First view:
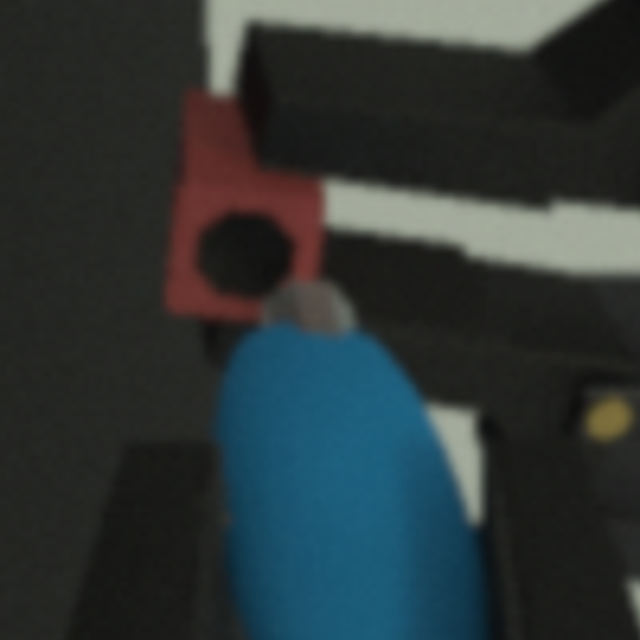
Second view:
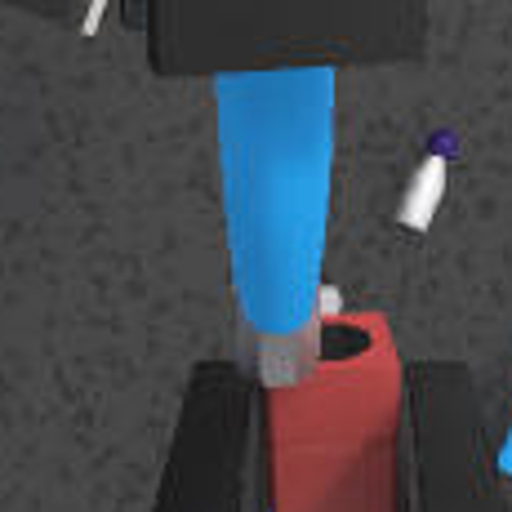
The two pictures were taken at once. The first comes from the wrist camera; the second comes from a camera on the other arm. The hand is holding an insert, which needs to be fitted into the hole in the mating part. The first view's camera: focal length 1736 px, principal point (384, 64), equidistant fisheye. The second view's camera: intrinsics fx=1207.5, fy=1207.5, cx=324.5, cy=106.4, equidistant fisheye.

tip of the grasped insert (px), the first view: (304, 317)
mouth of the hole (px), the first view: (245, 255)
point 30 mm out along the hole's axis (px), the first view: (248, 434)
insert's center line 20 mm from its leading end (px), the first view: (327, 432)
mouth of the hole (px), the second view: (327, 340)
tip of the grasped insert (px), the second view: (277, 366)
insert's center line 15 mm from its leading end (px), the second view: (276, 230)
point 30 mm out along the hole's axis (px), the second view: (324, 61)
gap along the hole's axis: 0.4 mm
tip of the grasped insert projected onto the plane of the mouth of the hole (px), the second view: (278, 370)
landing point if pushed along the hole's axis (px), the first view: (303, 314)

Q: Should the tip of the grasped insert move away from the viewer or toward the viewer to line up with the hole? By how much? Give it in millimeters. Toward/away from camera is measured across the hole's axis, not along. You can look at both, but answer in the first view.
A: toward, 6.5 mm

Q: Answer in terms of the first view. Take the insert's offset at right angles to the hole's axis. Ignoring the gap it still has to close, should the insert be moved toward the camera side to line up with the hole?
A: Yes

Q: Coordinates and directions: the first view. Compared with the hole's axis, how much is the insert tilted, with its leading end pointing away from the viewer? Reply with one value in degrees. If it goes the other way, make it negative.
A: 0

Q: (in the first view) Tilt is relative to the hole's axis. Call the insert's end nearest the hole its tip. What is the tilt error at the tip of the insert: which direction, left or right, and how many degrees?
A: Left, 3°

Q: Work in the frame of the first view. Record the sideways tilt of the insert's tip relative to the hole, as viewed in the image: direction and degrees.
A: Left, 3°

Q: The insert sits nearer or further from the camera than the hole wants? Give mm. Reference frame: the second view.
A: Nearer, 6.6 mm.

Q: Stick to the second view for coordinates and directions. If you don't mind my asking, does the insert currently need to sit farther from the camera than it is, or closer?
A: farther
